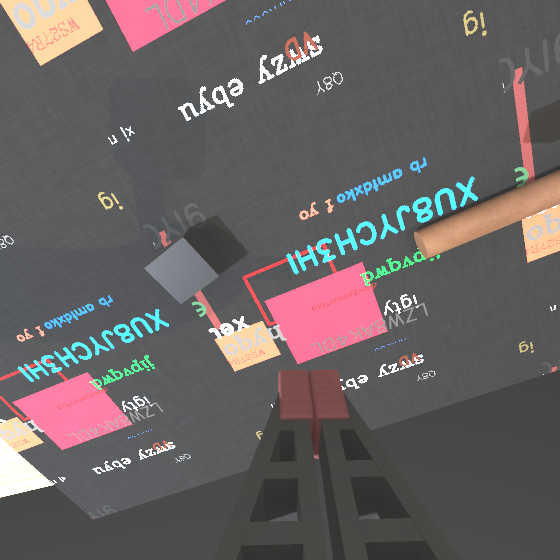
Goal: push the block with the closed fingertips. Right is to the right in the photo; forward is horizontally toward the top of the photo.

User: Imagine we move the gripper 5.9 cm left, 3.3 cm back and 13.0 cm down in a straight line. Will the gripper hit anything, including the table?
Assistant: Yes.
